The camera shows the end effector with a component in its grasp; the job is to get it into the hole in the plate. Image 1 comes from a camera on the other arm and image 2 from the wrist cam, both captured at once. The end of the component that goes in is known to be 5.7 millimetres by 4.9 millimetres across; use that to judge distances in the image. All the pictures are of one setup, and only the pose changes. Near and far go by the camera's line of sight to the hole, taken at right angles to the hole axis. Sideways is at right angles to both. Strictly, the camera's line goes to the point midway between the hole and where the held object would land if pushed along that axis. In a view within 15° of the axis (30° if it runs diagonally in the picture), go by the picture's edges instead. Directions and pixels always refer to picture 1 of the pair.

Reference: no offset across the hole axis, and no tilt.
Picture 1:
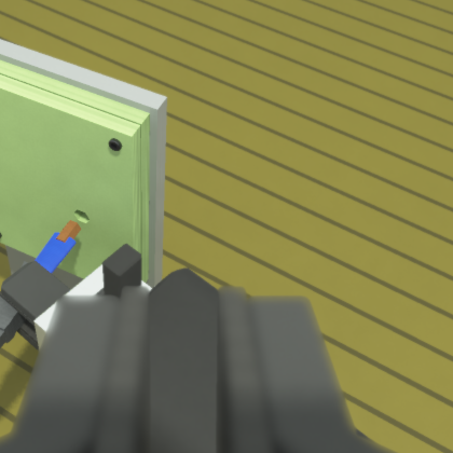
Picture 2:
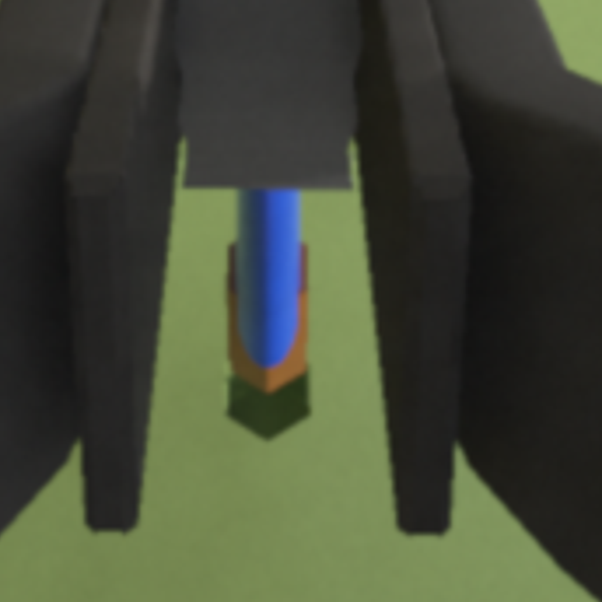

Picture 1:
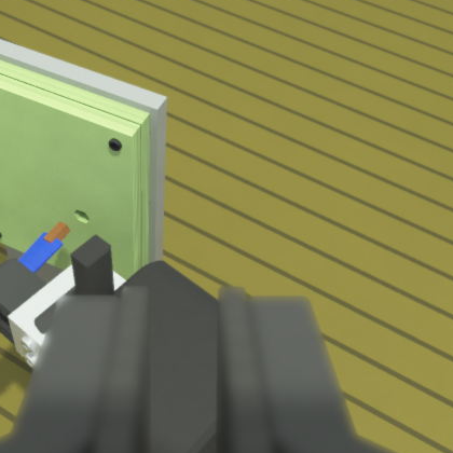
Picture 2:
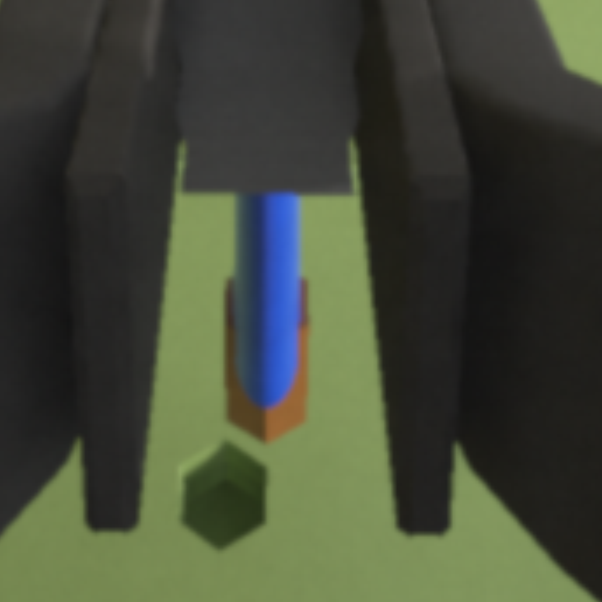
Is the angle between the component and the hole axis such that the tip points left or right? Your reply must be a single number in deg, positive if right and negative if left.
6

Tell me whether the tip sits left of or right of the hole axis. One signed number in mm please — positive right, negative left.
-2.5

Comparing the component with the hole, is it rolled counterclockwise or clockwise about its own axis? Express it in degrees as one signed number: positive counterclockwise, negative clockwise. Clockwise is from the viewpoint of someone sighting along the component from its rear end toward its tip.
1
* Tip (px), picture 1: (64, 227)

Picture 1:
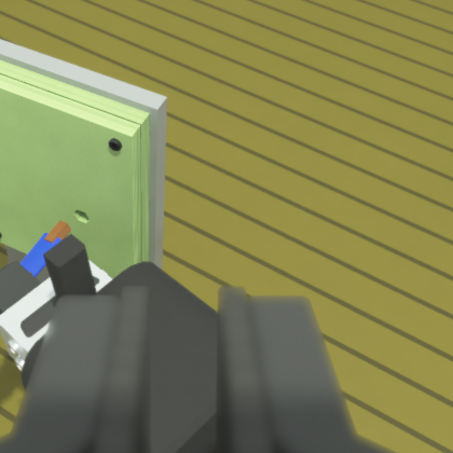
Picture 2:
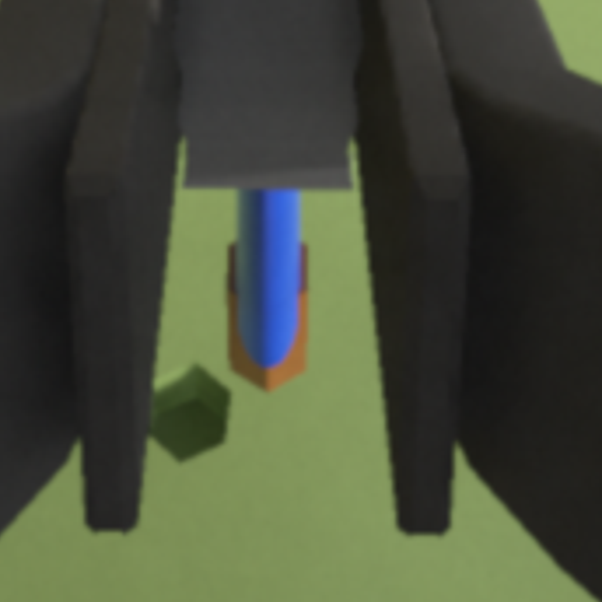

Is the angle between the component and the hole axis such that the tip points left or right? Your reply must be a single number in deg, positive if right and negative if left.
2

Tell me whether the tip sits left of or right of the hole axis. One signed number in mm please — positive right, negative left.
-2.5

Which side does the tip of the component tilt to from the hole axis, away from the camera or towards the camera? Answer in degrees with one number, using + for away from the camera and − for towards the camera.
-3

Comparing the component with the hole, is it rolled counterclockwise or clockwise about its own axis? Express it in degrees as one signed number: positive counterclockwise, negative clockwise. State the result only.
6
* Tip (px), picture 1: (64, 226)

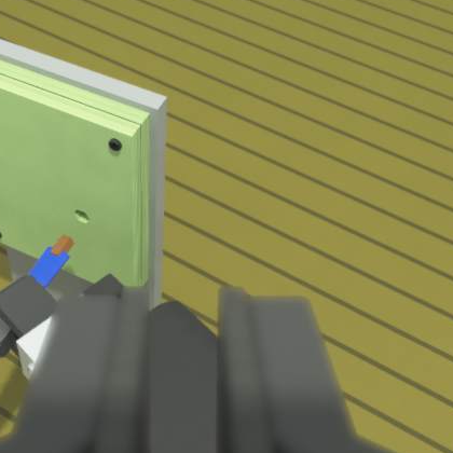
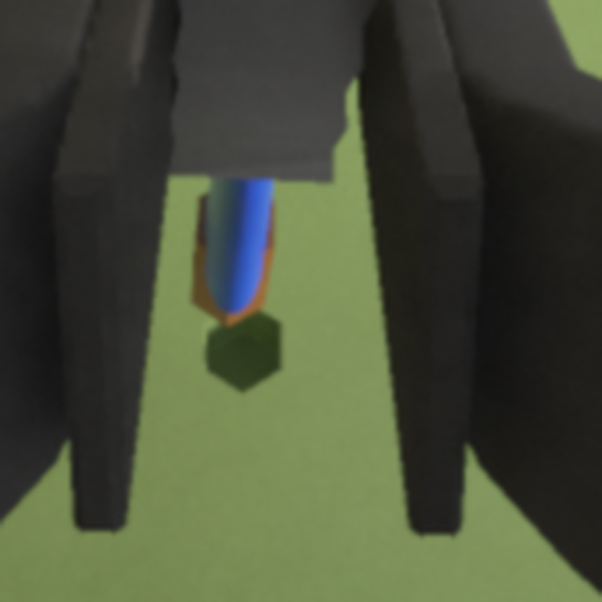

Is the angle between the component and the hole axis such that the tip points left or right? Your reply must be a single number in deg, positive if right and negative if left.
0

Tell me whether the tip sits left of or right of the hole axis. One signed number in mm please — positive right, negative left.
1.1

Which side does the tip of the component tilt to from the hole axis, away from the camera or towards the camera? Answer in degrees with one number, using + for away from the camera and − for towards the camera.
5

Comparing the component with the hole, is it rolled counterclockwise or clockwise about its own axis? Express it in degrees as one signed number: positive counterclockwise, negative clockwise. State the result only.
0
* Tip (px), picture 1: (67, 240)
